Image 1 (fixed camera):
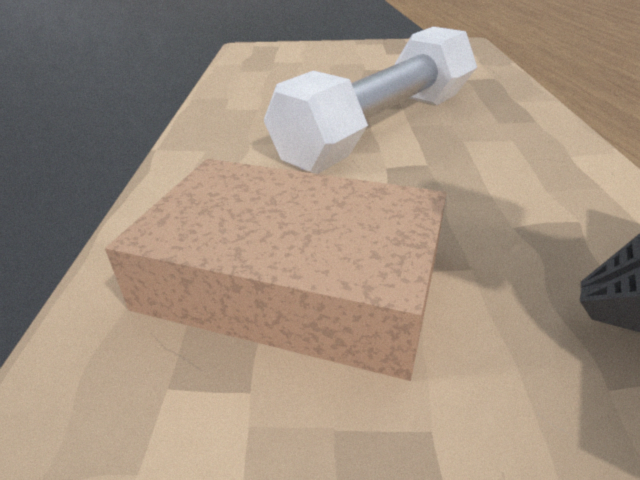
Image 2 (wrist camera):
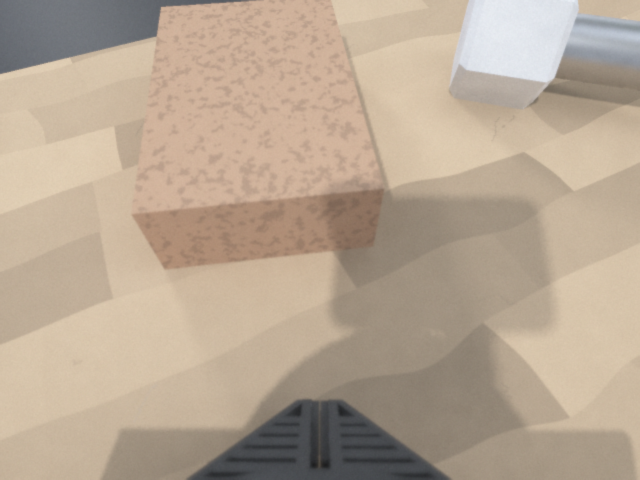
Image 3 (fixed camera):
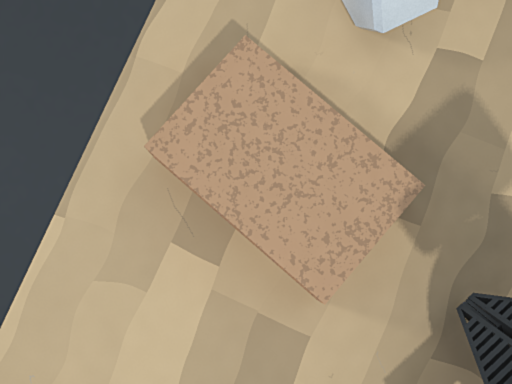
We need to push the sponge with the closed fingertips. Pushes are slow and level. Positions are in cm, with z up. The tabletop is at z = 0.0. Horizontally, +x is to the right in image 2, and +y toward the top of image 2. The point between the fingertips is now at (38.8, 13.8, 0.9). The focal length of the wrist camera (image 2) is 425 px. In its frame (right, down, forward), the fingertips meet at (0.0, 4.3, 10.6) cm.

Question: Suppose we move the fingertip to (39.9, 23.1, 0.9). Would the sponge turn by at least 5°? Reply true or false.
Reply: true
